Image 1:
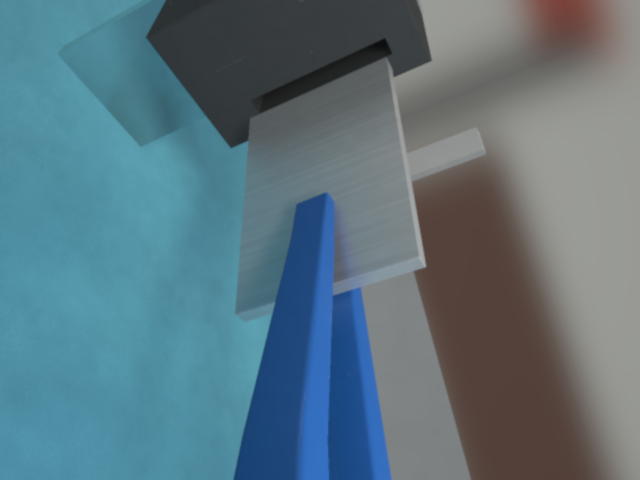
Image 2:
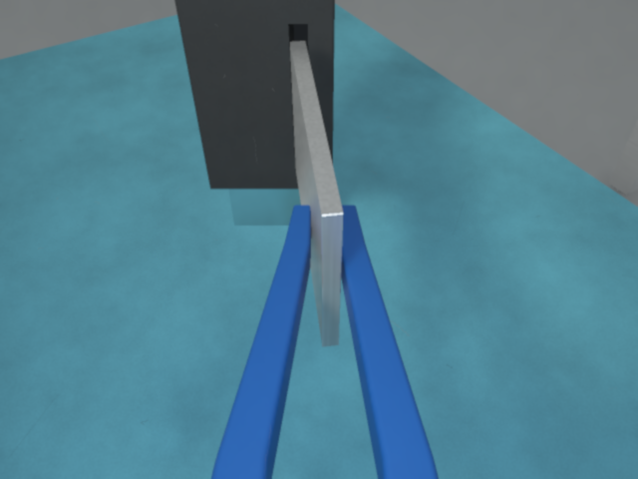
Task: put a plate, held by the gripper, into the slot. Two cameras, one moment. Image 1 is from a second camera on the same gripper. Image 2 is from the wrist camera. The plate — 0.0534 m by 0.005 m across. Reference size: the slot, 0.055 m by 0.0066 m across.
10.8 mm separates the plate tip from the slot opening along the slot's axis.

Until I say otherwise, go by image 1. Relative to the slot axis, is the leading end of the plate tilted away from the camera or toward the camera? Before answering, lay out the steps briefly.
If it were straight, the plate would be seen about 31° from end-on
It's seen about 37° from end-on
Its back end leans 37 - 31 = 6° away from the camera, so its leading end points toward the camera
Answer: toward
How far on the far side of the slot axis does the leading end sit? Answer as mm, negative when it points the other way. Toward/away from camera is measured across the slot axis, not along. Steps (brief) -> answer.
Image 1: leading end at (318,93), slot at (318,77)
Image 2: leading end at (300,111), slot at (300,95)
Let g be the gap along the axis, d the offset away from image 1's camera, and s the offset to the right in image 1
s ≈ 0.2 mm
In image 1 it looks 5.4 mm out along the axis: 0.49 g + 0.87 d = 5.4
In image 2 it looks 0.1 mm across the axis (right is positive): 0.89 d + 0.45 s = 0.1
Solving: g = 11.0 mm, d = 0.0 mm
Answer: 0.0
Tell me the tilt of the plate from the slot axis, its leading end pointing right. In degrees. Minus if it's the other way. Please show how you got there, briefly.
Leading end at (318,93)
30 mm back along its center line: (320,153)
If it were straight, that would be at (315,144)
The difference has a component of 6.2 px right
At about 3.17 px/mm, that's 6.2 / 3.17 = 2.0 mm
Its back end leans asin(2.0 / 30) = 4° that way, so its leading end points left
Answer: -4
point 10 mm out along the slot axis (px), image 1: (317,92)
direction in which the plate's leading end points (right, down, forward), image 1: [-0.03, -0.78, 0.62]
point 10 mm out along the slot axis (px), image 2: (299,110)
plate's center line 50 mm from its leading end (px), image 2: (316,204)
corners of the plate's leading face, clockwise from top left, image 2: (289,41), (305,40), (308,168), (295,169)
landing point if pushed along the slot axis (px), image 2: (300,94)
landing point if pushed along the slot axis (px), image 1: (319,78)
